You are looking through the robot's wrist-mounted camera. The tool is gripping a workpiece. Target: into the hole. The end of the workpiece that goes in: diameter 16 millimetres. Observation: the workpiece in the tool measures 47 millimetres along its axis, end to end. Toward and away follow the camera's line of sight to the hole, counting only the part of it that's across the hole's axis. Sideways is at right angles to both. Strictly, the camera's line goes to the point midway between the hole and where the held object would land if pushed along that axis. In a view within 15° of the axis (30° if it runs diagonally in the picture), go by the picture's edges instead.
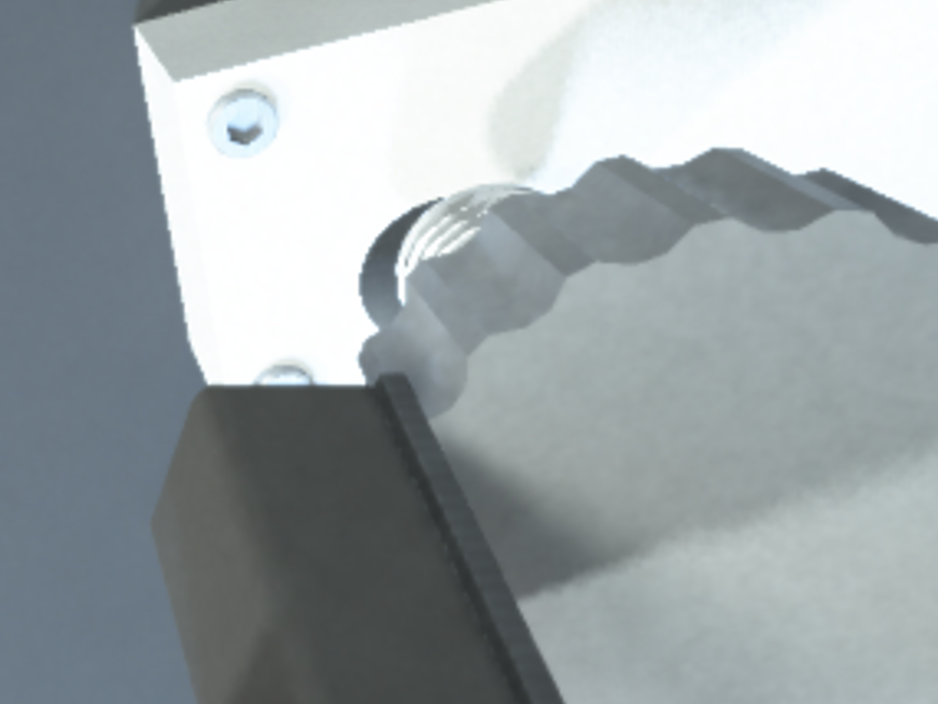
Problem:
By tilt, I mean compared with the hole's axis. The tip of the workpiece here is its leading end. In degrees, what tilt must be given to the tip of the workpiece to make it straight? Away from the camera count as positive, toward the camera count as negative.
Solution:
-6°
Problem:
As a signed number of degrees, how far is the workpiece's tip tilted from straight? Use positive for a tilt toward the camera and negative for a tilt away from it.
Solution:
-6°
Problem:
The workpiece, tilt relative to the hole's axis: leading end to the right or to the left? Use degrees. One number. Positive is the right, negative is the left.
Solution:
+1
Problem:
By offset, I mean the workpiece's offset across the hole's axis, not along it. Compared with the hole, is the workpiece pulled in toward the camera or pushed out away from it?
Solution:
Pulled in
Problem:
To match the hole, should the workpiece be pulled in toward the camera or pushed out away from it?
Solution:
Pushed out
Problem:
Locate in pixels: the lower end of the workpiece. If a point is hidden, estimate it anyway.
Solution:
[486, 262]
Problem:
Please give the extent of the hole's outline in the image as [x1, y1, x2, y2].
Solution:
[358, 196, 534, 346]
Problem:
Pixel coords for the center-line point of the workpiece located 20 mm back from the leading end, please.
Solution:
[567, 344]
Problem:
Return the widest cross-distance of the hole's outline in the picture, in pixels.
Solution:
182
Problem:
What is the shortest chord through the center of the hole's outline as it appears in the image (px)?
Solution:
144
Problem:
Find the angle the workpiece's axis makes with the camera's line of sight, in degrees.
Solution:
26
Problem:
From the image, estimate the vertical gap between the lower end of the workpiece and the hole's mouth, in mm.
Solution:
10.9
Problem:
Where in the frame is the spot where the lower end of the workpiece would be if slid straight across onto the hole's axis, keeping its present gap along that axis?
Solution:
[488, 319]
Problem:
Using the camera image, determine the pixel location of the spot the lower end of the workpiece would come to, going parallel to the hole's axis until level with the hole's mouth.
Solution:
[442, 219]
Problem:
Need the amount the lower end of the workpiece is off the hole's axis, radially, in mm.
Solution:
6.0
